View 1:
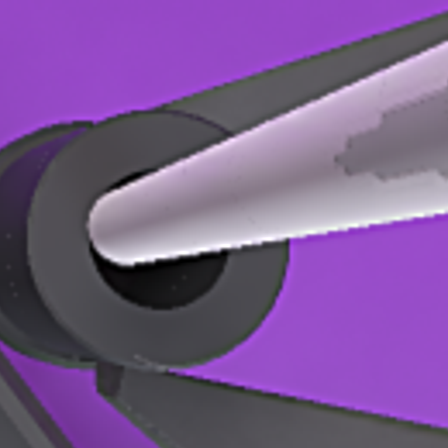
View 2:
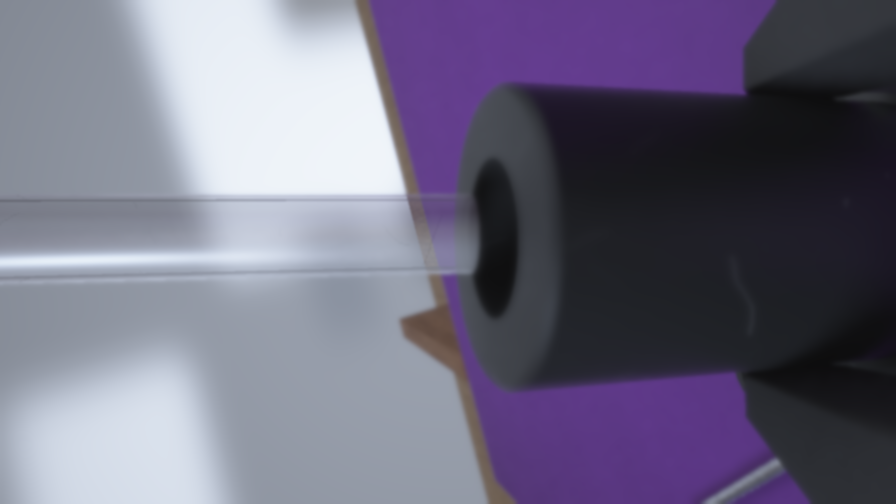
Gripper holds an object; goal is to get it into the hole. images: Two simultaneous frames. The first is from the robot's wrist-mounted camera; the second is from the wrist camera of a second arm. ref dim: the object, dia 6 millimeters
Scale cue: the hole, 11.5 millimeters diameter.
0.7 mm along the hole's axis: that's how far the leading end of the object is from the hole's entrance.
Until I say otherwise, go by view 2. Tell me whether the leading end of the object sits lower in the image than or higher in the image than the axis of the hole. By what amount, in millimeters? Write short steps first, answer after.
Tip at (469, 233), hole at (490, 238)
Gap along the axis ≈ 0.7 mm
Pushed straight in, it lands at (478, 233)
Its miss has a component of 5.4 px toward the top of the picture
Scale that way ≈ 13.52 px/mm
Offset = 5.4 / 13.52 = 0.4 mm
Answer: 0.4 mm higher
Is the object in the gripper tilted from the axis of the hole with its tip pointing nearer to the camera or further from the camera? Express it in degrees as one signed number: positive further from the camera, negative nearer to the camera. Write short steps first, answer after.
If it were straight, the object would be seen about 74° from end-on
It's seen about 78° from end-on
Its back end leans 78 - 74 = 4° further from the camera, so its tip points nearer to the camera
Answer: -4
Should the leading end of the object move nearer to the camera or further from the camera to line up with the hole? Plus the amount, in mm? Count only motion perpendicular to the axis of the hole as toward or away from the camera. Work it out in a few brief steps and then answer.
View 2: tip at (469, 233), hole at (490, 238)
View 1: tip at (125, 226), hole at (159, 239)
Let g be the gap along the axis, d the offset away from view 2's camera, and s the offset downward in view 2
s ≈ -0.4 mm
In view 2 it looks 1.6 mm out along the axis: 0.95 g + 0.31 d = 1.6
In view 1 it looks -2.6 mm out along the axis: 0.22 g - 0.94 d - 0.27 s = -2.6
Solving: g = 0.7 mm, d = 3.0 mm
Answer: 3.0 mm nearer
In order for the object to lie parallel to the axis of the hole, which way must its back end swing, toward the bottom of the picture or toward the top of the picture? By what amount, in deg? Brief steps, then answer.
Tip at (469, 233)
30 mm back along its center line: (32, 239)
If it were straight, that would be at (15, 241)
The difference has a component of 2.1 px toward the top of the picture
At about 15.32 px/mm, that's 2.1 / 15.32 = 0.1 mm
Its back end leans asin(0.1 / 30) = 0° that way
Answer: 0°
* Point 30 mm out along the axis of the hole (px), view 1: (263, 231)
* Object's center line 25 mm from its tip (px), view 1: (177, 211)
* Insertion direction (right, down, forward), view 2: [0.97, -0.02, 0.24]
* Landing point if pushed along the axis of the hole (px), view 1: (123, 226)
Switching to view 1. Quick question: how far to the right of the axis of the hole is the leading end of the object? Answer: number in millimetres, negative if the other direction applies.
-2.9
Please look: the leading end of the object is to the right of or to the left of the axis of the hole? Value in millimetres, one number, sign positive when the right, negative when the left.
-2.9
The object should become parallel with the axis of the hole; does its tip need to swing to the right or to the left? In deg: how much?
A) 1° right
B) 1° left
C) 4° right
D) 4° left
D
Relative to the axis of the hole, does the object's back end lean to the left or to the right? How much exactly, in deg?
4° left
